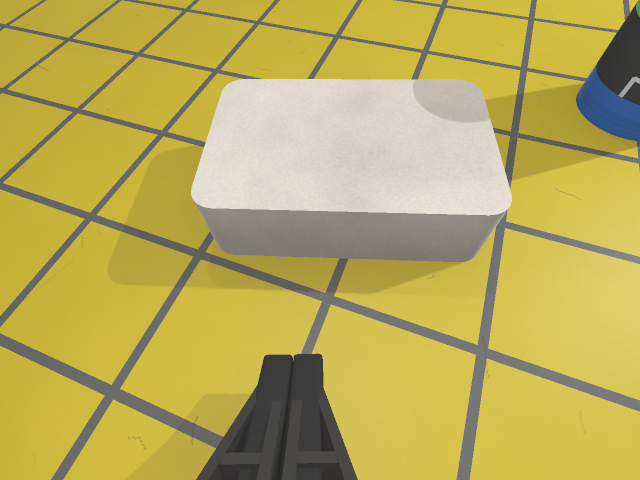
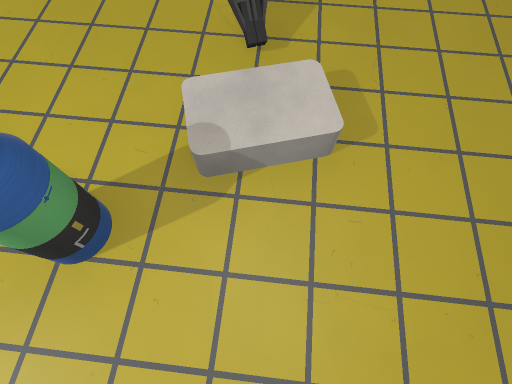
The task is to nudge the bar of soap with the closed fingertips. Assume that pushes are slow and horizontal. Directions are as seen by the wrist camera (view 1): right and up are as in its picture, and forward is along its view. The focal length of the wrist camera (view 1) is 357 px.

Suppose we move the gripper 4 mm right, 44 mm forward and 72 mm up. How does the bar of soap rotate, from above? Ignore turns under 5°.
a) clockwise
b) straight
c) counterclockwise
a

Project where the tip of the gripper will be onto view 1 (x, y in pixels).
(314, 143)

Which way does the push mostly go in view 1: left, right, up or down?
up

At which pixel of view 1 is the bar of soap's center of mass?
(347, 166)

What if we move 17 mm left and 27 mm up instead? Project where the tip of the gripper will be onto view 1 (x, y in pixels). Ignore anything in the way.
(229, 268)

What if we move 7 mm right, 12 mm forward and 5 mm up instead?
(319, 339)

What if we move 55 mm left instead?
(83, 369)

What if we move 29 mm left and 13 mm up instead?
(184, 321)

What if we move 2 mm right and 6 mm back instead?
(302, 379)
